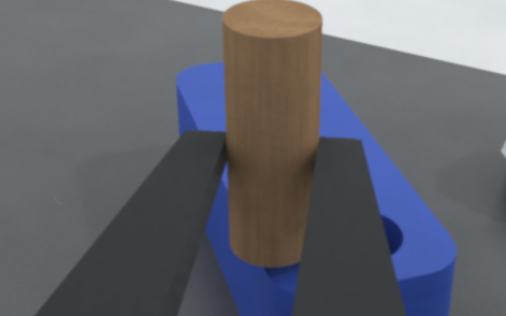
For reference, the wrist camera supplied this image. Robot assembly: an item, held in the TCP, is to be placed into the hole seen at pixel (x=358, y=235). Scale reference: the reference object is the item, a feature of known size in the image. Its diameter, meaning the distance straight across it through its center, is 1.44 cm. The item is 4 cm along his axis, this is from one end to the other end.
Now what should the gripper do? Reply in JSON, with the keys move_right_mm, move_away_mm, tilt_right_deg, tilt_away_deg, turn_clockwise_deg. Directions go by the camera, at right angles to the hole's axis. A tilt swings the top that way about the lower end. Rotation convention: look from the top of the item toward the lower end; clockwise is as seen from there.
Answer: {"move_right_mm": 14.3, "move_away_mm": 4.8, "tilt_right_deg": 0, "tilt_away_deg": 1, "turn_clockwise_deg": 0}
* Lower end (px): (273, 240)
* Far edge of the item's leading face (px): (275, 215)
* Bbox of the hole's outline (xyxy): [313, 210, 403, 262]
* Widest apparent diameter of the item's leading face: 87 px
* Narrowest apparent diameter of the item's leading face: 52 px
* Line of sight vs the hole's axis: 54°
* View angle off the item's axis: 53°
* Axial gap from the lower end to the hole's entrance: 2.1 mm
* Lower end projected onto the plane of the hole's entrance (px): (273, 250)
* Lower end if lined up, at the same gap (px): (359, 225)
